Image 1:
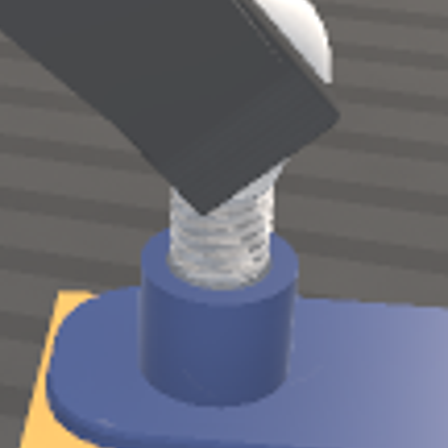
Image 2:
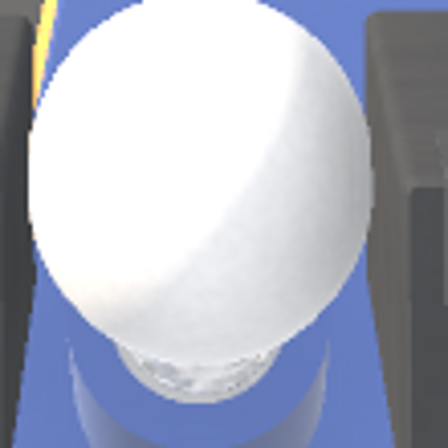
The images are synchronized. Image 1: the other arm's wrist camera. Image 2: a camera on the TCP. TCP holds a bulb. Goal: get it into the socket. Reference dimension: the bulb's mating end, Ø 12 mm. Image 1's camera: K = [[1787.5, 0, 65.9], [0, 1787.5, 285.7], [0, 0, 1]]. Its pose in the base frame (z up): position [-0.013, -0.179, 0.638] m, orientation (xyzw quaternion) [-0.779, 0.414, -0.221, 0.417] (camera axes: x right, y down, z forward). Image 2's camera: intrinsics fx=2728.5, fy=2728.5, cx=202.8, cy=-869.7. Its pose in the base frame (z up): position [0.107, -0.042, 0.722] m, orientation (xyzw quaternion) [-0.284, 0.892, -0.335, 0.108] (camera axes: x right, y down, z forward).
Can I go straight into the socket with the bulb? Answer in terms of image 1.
Yes. It's lined up and straight, so push it straight in.

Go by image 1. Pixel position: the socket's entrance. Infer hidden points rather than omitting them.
[219, 260]

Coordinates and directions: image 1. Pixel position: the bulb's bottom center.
[218, 260]

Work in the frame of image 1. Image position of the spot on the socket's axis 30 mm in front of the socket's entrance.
[232, 30]

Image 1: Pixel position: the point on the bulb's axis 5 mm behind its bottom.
[220, 224]

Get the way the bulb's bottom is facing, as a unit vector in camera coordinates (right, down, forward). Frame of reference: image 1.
[0.00, 0.83, 0.56]

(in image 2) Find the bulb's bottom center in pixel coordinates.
[200, 309]

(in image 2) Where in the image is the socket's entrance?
[198, 309]

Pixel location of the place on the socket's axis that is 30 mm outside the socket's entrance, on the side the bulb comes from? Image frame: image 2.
[196, 148]

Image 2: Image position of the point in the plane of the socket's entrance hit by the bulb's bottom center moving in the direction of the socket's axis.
[200, 310]

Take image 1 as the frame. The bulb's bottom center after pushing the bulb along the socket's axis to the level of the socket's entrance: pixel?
[218, 261]

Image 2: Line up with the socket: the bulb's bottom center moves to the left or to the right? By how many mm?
Left, 0.2 mm
